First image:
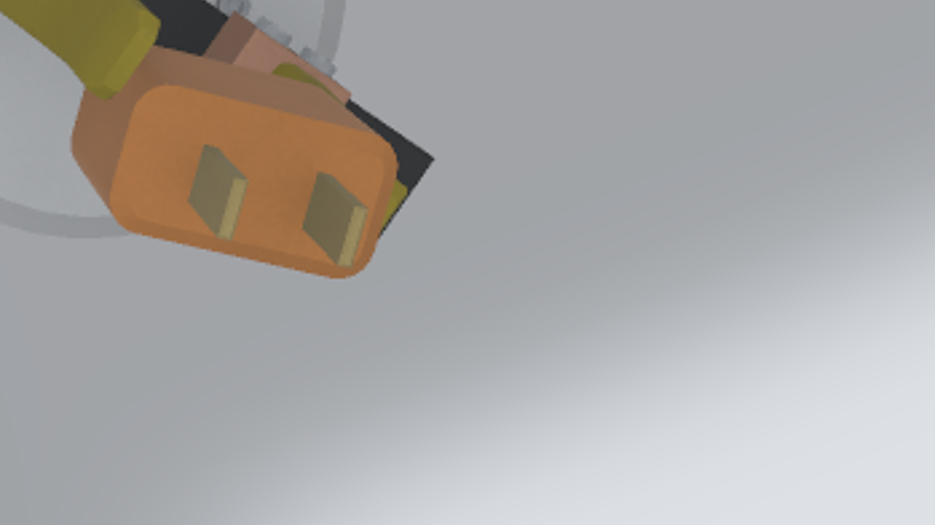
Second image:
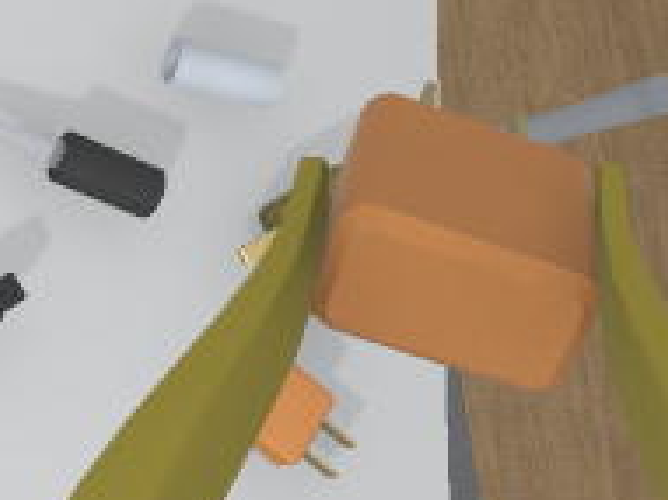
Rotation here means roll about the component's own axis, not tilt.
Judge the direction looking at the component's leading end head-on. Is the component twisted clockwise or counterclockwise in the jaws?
counterclockwise
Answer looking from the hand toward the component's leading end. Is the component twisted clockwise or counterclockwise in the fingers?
clockwise
